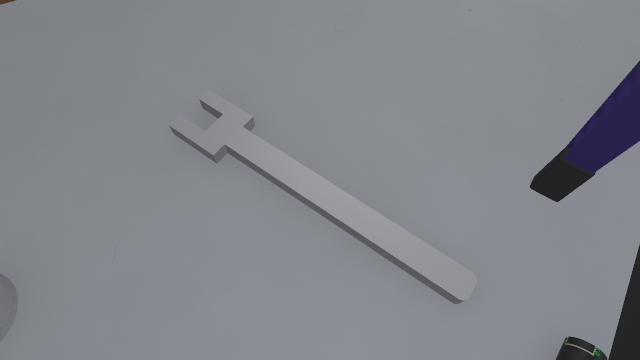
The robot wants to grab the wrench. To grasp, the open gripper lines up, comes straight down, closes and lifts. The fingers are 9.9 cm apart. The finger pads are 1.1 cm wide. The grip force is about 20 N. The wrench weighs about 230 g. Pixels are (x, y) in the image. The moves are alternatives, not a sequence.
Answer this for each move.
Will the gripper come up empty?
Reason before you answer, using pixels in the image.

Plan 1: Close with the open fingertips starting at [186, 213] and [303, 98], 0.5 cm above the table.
Way in: clear.
The fingers overlap it by 0.4 cm from their tips.
Width at the pads: 1.5 cm
Once gripped, the pads press on it head-on.
Weight: about 230 g
Center of mass: [301, 182], 3.6 cm horizontally from the middle of where it's gripped
The pads can hold that.
Answer: No.

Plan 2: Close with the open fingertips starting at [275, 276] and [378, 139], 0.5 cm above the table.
Way in: clear.
The fingers overlap it by 0.4 cm from their tips.
Width at the pads: 1.5 cm
Once gripped, the pads press on it head-on.
Weight: about 230 g
Center of mass: [301, 182], 2.1 cm horizontally from the middle of where it's gripped
The pads can hold that.
Answer: No.

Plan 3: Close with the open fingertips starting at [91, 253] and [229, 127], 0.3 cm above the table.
Way in: a finger hits the wrench at [236, 125].
Answer: Yes.

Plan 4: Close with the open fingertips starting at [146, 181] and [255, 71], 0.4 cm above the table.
Way in: clear.
The fingers overlap it by 0.5 cm from their tips.
Width at the pads: 3.4 cm
Once gripped, the pads press on it head-on.
Weight: about 230 g
Center of mass: [301, 182], 7.2 cm horizontally from the middle of where it's gripped
The pads can hold that.
Answer: No.

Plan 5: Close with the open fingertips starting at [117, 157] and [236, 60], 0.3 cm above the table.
Way in: clear.
Between the pads: nothing. They close 0.4 cm to the side of it.
Answer: Yes.
